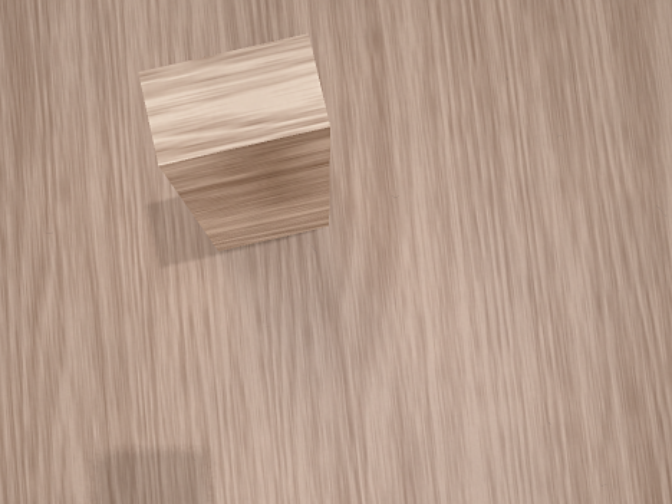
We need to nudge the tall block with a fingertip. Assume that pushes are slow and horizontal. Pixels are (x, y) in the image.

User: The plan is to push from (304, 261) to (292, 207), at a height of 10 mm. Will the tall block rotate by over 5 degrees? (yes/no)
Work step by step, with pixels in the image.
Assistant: In the image, it goes mostly up.
The center of mass is at (253, 165). Projected to the push's height, it's at (264, 200).
The push's line passes right of the center of mass.
Pushing up, right of the center of mass, turns it counterclockwise.
Answer: yes
